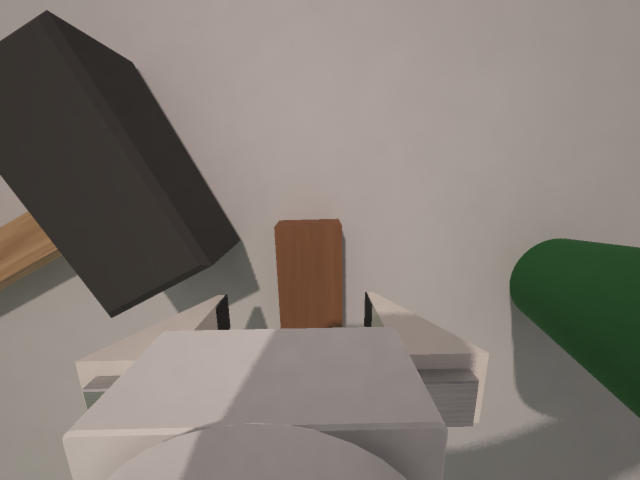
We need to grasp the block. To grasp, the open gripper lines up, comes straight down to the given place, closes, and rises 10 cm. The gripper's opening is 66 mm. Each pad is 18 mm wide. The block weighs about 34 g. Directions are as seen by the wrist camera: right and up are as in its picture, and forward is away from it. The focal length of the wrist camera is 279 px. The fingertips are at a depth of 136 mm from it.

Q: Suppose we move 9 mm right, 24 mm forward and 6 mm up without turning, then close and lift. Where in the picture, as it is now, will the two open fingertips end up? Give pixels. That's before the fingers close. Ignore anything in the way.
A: [258, 289] and [372, 287]

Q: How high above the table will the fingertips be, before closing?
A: 13 mm

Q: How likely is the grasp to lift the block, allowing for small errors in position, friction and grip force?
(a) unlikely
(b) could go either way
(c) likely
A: c
